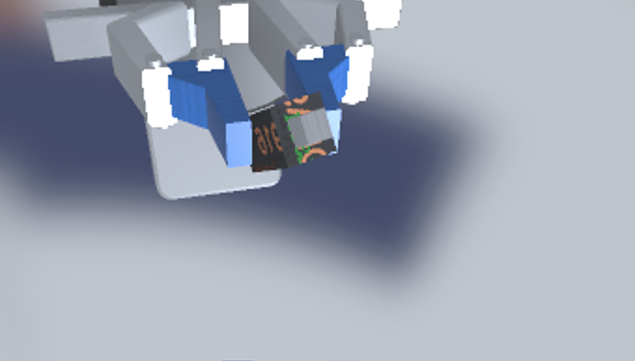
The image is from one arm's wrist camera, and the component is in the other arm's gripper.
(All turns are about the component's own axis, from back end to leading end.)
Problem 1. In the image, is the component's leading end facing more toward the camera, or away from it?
Toward

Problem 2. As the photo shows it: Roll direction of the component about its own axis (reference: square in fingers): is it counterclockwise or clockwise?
Counterclockwise

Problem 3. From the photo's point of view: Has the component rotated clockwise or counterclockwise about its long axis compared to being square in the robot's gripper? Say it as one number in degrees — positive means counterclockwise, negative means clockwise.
11

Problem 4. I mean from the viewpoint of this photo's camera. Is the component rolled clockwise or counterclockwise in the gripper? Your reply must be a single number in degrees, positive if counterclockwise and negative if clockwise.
11

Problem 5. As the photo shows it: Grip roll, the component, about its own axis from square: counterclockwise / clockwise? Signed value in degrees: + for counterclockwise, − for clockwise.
11
